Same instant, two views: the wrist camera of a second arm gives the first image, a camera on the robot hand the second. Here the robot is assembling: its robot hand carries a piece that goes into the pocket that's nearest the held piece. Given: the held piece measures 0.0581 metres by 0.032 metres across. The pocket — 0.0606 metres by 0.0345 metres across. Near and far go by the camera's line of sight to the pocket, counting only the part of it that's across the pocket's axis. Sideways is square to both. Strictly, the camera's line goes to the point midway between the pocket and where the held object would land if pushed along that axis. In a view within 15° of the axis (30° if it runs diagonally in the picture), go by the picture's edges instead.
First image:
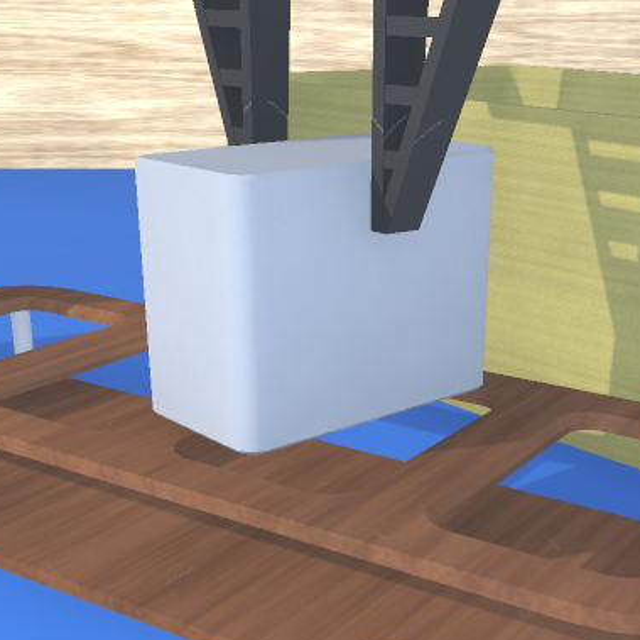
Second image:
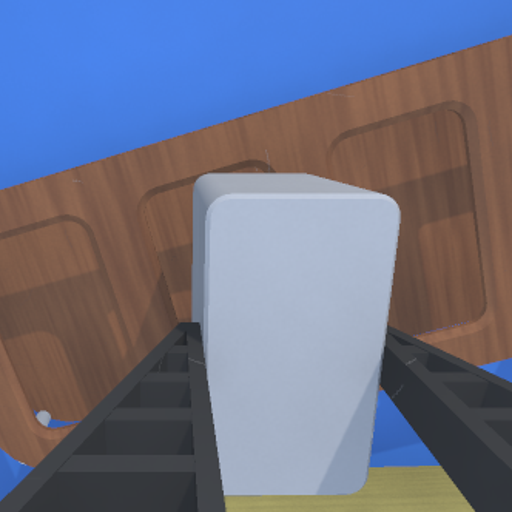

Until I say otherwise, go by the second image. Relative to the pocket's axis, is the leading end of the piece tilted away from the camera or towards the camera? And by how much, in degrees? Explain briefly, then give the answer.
Leading end at [251, 283]
30 mm back along its center line: [276, 327]
If it were straight, that would be at [274, 329]
The difference has a component of 1.3 px towards the camera
At about 4.44 px/mm, that's 1.3 / 4.44 = 0.3 mm
Its rear end leans asin(0.3 / 30) = 1° that way, so its leading end points away from the camera
Answer: Away, 1 deg
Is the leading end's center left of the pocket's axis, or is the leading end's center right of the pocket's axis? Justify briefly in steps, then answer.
Leading end at [251, 283], pocket at [231, 287]
Gap along the axis ≈ 3.6 mm
Pushed straight in, it lands at [249, 279]
Its miss has a component of 20.1 px right
Scale that way ≈ 3.65 px/mm
Offset = 20.1 / 3.65 = 5.5 mm
Answer: Right
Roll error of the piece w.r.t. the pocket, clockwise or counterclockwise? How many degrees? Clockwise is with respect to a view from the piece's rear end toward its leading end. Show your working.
Across its leading end, its midline runs from [194, 283] to [308, 283]
Matched to the pocket, that would run from [196, 298] to [307, 268]
So it's rolled about 16° clockwise
Answer: Clockwise, 16 deg
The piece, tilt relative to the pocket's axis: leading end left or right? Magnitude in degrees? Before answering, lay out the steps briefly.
Leading end at [251, 283]
30 mm back along its center line: [276, 327]
If it were straight, that would be at [274, 329]
The difference has a component of 2.3 px right
At about 4.9 px/mm, that's 2.3 / 4.9 = 0.5 mm
Its rear end leans asin(0.5 / 30) = 1° that way, so its leading end points left
Answer: Left, 1 deg
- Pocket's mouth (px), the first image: [349, 420]
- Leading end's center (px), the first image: [323, 398]
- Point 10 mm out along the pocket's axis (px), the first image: [350, 369]
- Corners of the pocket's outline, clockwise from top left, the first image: [172, 449], [358, 366], [503, 396], [337, 494]
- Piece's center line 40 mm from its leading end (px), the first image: [320, 179]
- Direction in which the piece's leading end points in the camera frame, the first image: [0.00, 0.91, 0.41]
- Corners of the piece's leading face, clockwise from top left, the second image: [196, 176], [317, 176], [301, 378], [193, 379]
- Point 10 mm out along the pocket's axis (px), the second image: [235, 300]
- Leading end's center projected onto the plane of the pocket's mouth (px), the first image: [323, 416]
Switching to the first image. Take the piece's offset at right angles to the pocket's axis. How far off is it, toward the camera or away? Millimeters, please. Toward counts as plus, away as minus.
-2.2 mm
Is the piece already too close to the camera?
No
